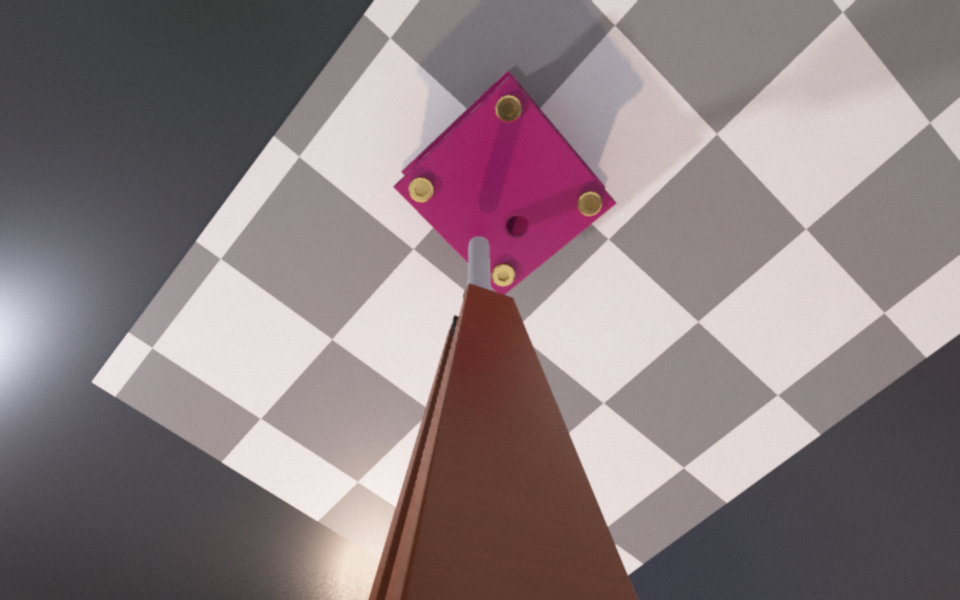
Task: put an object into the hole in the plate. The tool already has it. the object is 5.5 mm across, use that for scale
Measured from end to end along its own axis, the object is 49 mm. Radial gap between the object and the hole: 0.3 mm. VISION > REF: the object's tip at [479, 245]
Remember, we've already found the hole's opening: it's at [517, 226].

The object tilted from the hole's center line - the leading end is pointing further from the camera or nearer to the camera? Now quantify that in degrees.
nearer, 6.4°
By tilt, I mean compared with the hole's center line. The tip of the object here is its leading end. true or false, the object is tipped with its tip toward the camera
true
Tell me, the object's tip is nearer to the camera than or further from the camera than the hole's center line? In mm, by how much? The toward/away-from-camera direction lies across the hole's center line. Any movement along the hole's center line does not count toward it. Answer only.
further, 2.6 mm
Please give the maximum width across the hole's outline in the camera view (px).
22 px
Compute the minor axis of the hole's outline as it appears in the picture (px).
21 px
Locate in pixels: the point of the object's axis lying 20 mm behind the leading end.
[479, 281]
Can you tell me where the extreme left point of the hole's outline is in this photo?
[506, 226]
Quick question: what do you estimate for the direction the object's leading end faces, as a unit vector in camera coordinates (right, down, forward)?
[-0.02, -0.51, 0.86]
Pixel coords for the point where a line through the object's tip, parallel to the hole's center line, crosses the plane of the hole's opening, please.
[479, 237]
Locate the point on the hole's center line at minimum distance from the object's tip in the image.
[518, 233]
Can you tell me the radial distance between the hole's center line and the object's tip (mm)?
11.0 mm
